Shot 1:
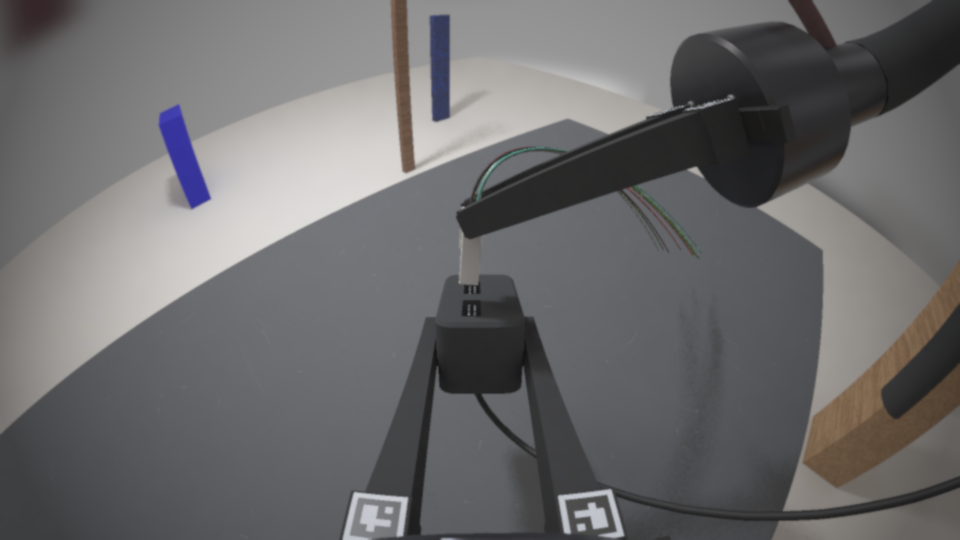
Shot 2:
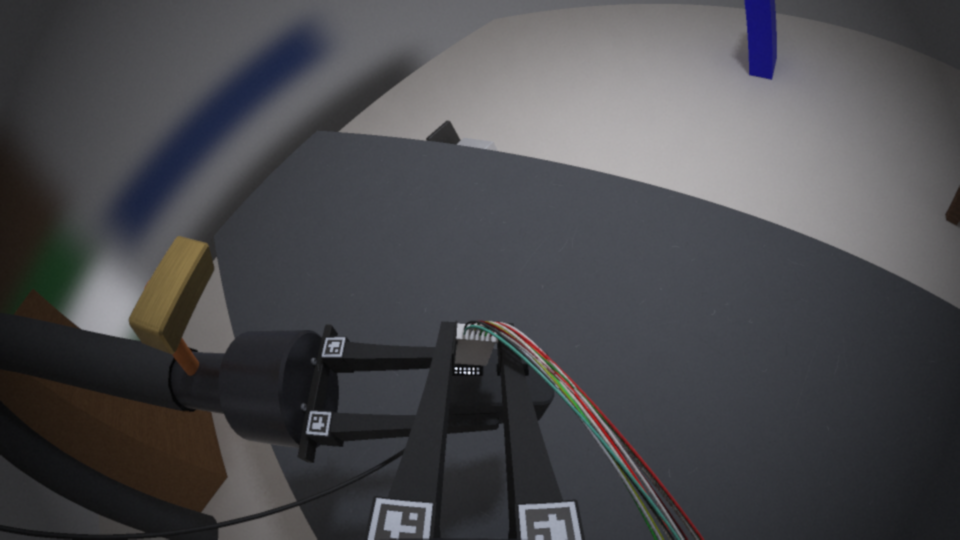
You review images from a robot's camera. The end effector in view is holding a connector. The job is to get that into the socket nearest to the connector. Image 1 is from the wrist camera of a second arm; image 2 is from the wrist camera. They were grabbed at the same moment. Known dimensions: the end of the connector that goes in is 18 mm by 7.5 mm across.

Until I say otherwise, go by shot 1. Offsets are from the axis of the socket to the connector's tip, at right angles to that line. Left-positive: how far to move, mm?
-0.7 mm
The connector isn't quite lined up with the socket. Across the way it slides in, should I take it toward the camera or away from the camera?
toward
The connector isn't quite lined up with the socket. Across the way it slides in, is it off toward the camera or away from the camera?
away
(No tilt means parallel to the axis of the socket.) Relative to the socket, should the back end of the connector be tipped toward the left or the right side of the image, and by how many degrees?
Toward the left side, 4 degrees
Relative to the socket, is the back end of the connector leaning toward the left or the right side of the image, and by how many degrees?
Toward the right side, 4 degrees
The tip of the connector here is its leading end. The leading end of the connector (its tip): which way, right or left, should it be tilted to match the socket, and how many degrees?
Right, 4°
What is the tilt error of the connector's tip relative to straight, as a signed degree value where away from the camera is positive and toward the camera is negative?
-4°
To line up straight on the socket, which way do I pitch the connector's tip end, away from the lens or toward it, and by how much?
Away from the lens, 4°
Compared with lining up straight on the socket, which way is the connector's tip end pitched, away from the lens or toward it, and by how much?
Toward the lens, 4°
